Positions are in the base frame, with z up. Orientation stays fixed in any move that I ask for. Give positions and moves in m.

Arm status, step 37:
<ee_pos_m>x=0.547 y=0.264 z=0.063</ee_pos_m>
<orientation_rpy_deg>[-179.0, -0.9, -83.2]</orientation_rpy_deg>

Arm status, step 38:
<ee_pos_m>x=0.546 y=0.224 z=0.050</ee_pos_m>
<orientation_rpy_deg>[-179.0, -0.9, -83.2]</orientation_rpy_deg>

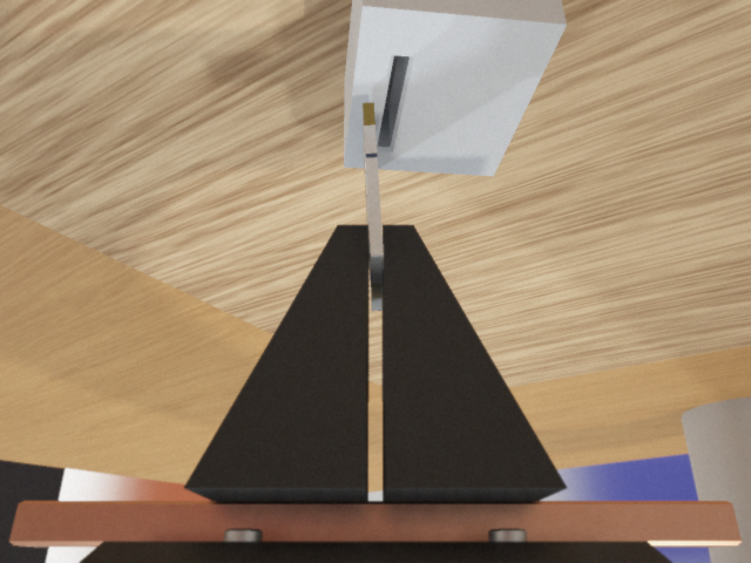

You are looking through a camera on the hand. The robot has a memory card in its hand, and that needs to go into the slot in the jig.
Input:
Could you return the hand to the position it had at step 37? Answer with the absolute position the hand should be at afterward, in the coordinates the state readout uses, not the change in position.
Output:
x=0.547 y=0.264 z=0.063
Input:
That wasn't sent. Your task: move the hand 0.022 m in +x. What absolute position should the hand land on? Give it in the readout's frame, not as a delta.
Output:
x=0.568 y=0.224 z=0.050
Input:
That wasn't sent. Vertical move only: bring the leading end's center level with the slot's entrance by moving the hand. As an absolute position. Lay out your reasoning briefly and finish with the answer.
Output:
Now at x=0.546 y=0.224 z=0.050
Move by x=0.000 y=0.000 z=-0.002
x: 0.546 + 0.000 = 0.546
y: 0.224 + 0.000 = 0.224
z: 0.050 - 0.002 = 0.048
Final answer: x=0.546 y=0.224 z=0.048
